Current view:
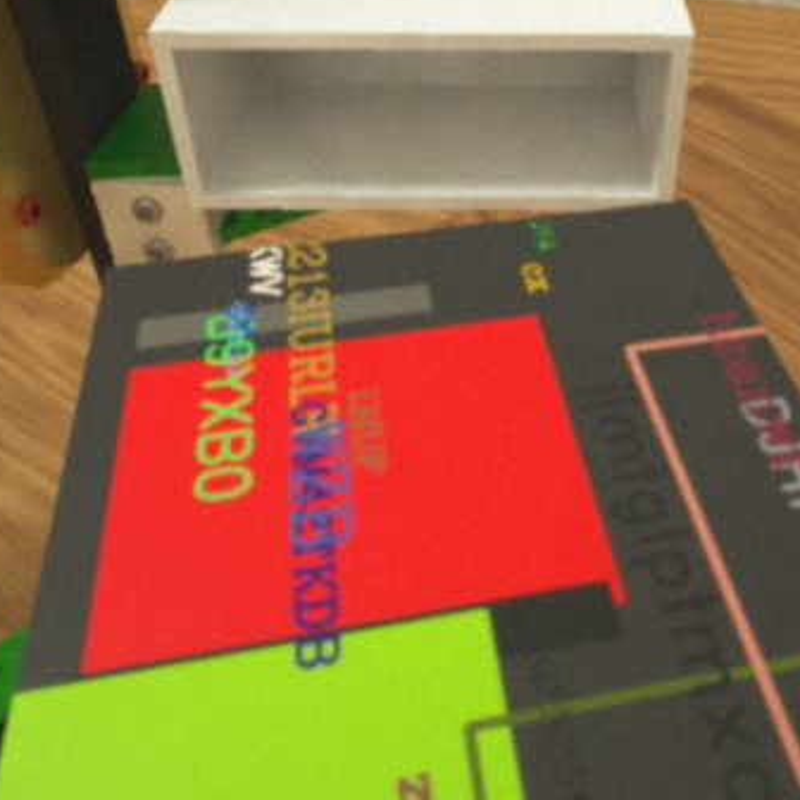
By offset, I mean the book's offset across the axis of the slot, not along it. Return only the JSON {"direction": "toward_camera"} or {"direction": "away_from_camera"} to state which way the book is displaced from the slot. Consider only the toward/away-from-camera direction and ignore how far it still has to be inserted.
{"direction": "away_from_camera"}
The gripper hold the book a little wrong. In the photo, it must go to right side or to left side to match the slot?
Left side
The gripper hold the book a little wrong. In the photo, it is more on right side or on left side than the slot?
Right side
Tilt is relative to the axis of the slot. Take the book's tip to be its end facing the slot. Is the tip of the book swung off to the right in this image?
No.
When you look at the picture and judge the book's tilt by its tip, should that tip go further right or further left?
The tip should go further right.
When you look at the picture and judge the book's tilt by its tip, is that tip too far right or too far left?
The tip is too far left.
